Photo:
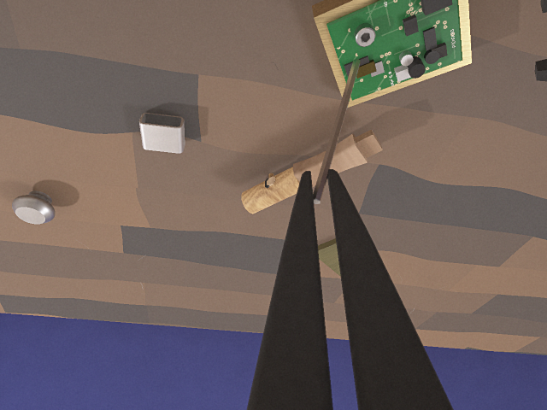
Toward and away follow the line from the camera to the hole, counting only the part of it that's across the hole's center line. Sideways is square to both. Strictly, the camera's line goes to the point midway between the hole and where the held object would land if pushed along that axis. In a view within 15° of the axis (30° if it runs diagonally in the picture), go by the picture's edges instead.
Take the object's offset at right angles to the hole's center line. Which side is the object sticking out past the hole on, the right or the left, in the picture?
left

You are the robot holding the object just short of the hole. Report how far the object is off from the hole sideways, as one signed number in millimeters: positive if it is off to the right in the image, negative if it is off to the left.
-6 mm

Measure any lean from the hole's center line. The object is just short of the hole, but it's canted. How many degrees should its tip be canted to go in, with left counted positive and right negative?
+19°

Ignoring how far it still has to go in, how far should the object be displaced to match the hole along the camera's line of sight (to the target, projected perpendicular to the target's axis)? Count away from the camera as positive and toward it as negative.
-3 mm
